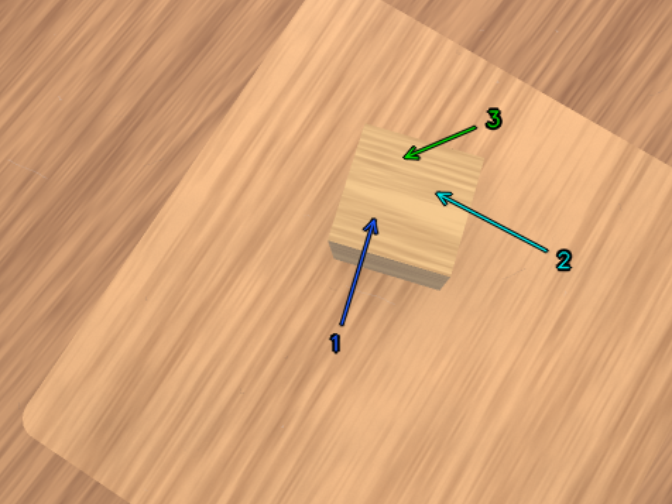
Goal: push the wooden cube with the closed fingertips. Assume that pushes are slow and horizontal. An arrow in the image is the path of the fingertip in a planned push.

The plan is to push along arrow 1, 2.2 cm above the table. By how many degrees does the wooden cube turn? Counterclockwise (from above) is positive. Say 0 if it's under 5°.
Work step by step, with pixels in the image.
The push goes from [341, 324] to [373, 220].
In the image, it goes mostly up.
The center of mass is at [404, 211]. Projected to the push's height, it's at [403, 215].
The push's line passes left of the center of mass.
Pushing up, left of the center of mass, turns it clockwise.
Answer: -32
